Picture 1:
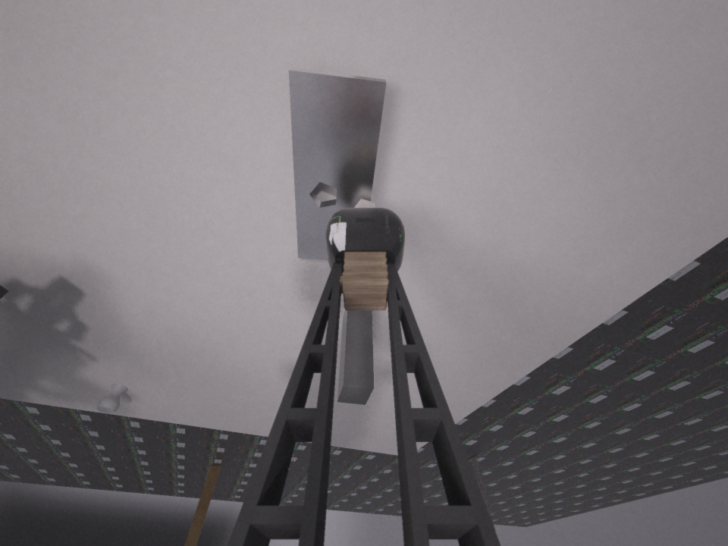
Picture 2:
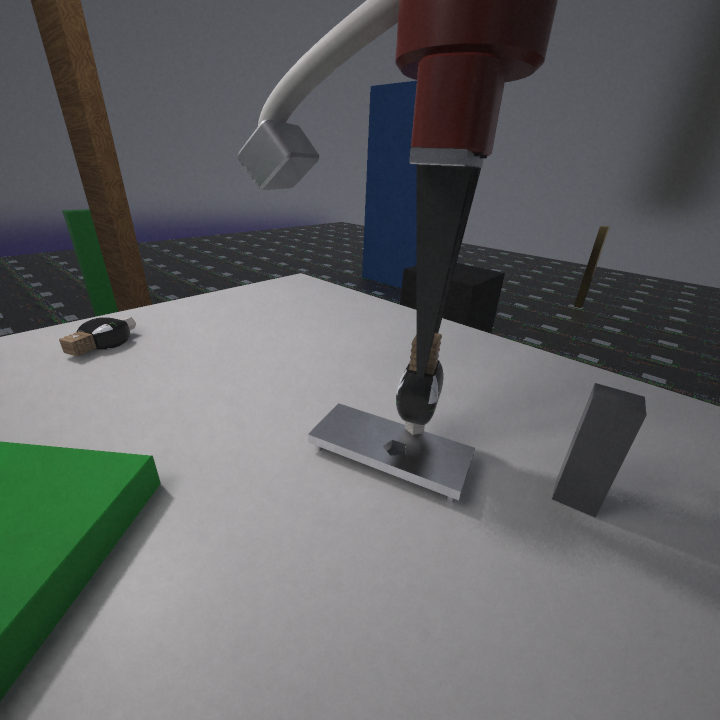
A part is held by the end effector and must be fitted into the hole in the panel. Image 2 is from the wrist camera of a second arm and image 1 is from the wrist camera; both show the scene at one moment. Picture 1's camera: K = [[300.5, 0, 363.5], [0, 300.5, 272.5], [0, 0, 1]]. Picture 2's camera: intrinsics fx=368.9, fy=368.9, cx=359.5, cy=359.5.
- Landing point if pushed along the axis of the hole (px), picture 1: [365, 207]
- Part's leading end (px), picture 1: [365, 208]
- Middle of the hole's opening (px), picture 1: [324, 195]
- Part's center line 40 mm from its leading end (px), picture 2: [421, 382]
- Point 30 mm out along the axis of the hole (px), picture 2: [399, 412]
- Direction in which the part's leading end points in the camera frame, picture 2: [-0.04, 0.88, 0.47]
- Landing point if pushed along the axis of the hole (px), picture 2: [414, 430]
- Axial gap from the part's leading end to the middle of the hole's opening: 1.2 mm
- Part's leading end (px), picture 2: [414, 429]
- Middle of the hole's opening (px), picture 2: [395, 447]
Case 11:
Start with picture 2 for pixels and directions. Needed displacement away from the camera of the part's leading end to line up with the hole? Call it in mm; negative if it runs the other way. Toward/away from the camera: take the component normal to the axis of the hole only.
-22.4
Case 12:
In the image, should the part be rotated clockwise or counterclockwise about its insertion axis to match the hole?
clockwise
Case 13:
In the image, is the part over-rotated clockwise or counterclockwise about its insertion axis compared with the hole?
counterclockwise
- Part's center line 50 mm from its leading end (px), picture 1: [365, 261]
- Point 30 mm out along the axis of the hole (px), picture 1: [318, 223]
